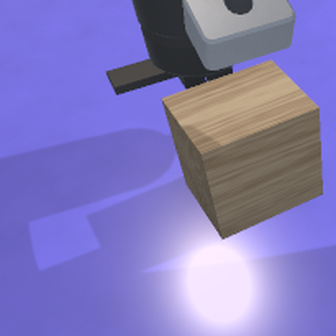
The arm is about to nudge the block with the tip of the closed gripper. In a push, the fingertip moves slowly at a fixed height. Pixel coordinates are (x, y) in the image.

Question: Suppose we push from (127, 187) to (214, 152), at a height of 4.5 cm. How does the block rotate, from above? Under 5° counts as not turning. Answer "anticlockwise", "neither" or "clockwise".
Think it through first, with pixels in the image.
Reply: In the image, it goes mostly right.
The center of mass is at (247, 149). Projected to the push's height, it's at (245, 141).
The push's line passes through the center of mass.
Pushing right, through the center of mass, slides it with almost no turn.
Answer: neither
